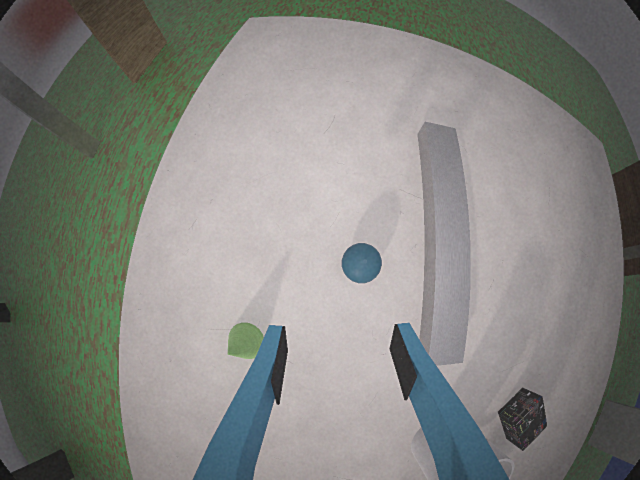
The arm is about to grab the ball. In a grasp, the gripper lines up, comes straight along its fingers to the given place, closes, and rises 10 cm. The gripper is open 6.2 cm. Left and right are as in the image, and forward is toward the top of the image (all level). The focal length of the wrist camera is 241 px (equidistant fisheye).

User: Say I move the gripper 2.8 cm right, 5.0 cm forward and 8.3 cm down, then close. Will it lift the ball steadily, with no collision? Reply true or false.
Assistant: true
